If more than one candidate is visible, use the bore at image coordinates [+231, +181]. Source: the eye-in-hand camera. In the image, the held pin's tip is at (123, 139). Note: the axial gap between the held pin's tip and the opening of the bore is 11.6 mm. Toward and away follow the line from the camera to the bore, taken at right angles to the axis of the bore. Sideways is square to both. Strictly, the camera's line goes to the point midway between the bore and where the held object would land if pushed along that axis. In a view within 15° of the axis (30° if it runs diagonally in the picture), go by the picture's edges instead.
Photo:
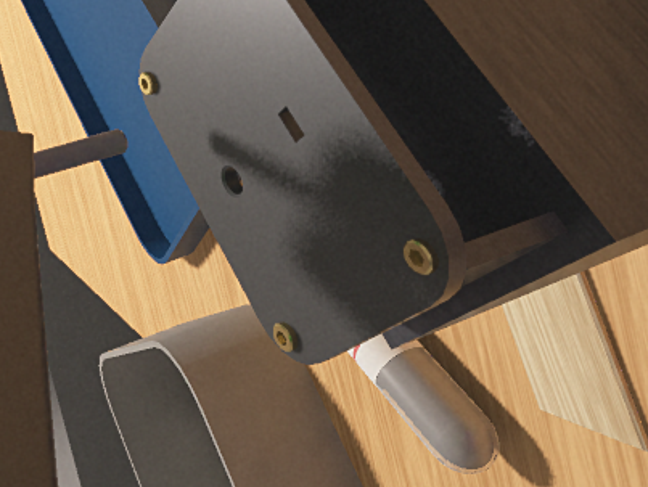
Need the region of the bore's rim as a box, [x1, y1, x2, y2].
[222, 167, 241, 195]
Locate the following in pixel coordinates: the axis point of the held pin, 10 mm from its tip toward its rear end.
(74, 154)
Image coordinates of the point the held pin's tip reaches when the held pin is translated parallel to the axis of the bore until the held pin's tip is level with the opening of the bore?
(176, 126)
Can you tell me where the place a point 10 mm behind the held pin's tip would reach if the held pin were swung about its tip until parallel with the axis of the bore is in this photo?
(76, 152)
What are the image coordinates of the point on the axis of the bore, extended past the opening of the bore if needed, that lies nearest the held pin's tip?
(175, 197)
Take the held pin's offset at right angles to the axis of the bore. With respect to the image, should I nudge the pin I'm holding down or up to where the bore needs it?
down
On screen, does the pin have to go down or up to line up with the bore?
Down
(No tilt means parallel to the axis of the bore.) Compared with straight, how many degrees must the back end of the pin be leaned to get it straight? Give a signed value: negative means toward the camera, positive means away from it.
-6.7°
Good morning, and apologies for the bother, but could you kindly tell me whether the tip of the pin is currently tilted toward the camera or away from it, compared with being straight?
Toward
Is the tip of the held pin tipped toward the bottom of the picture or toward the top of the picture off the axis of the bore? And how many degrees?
1.1° up
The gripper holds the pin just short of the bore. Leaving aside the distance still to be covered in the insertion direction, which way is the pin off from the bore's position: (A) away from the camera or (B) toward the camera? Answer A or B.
A
